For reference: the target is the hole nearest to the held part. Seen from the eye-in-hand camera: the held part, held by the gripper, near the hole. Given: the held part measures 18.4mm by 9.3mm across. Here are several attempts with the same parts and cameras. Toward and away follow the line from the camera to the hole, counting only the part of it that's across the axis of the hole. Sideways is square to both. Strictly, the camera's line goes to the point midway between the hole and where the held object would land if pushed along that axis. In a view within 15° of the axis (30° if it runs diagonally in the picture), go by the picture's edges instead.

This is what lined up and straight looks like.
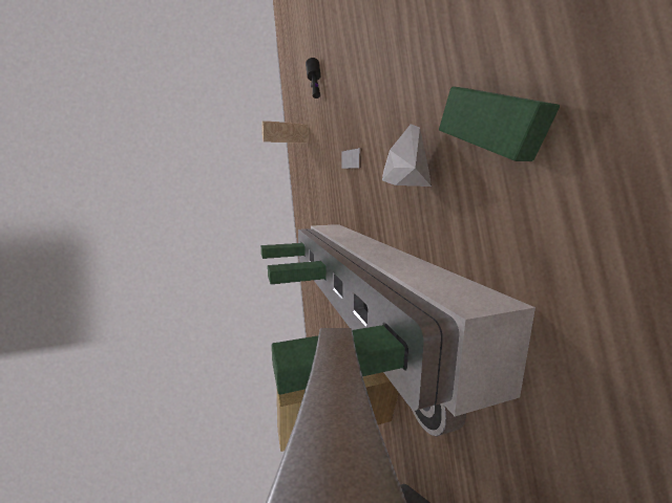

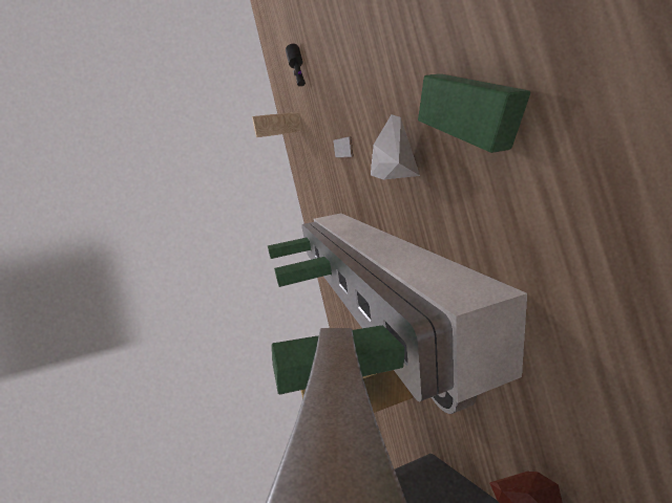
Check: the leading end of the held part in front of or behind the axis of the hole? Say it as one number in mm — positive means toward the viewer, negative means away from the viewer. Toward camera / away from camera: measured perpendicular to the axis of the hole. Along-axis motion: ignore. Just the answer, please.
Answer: 5.6
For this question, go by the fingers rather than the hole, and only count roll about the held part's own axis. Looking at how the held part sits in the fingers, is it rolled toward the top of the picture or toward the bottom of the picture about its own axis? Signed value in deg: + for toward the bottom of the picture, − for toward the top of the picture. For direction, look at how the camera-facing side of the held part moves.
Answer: 0
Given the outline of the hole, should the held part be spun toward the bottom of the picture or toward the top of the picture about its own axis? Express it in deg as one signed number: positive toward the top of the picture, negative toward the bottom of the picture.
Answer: -2
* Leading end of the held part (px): x=392, y=345
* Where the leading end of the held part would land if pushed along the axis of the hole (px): x=400, y=342
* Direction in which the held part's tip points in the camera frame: [0.95, -0.07, 0.30]
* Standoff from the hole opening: 3.3 mm

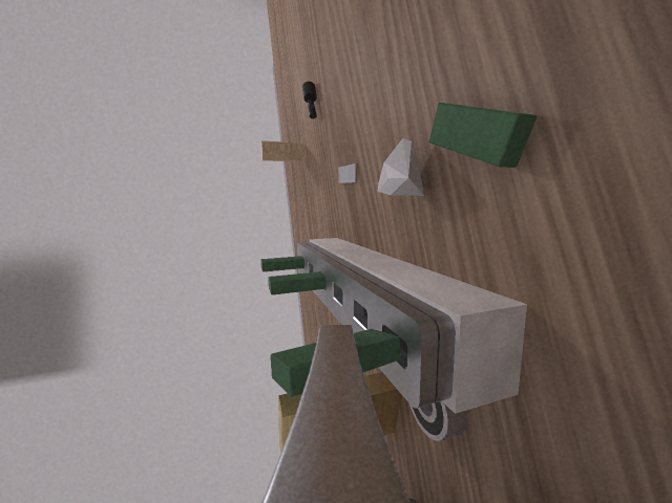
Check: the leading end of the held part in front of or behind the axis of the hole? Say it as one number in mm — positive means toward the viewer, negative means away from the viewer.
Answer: -2.4
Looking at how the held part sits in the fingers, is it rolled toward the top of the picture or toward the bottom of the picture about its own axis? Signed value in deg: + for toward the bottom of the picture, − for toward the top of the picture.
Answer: -14
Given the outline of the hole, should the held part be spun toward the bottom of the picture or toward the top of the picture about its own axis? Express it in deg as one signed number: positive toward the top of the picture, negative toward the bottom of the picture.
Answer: -11
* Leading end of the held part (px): x=385, y=343
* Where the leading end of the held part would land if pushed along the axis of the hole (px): x=390, y=342
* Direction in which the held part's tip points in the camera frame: [0.85, -0.06, 0.53]
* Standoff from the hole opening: 2.3 mm
